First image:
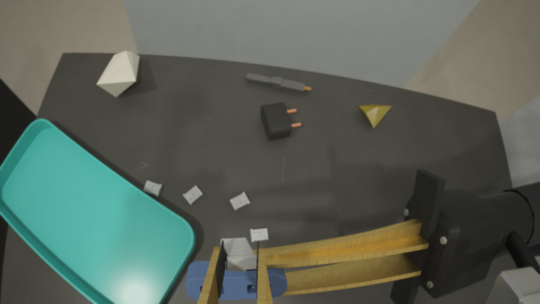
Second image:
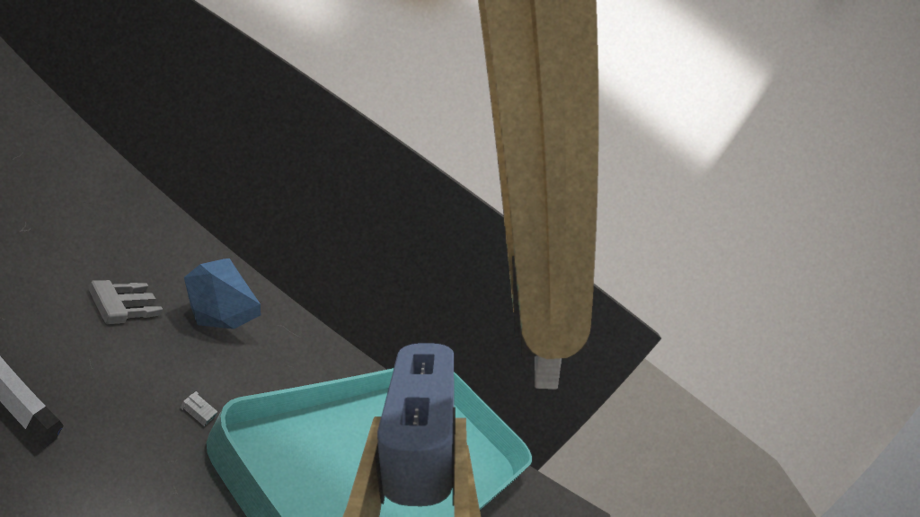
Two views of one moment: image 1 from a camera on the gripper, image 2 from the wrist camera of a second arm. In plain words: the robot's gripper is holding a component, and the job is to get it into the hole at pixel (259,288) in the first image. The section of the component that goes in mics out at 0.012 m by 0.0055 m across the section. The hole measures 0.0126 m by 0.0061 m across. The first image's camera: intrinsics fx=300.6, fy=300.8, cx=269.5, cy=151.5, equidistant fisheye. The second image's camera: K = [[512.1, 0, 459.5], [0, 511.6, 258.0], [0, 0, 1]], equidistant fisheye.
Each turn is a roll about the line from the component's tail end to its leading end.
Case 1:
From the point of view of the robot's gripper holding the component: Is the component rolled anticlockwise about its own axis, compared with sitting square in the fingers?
no
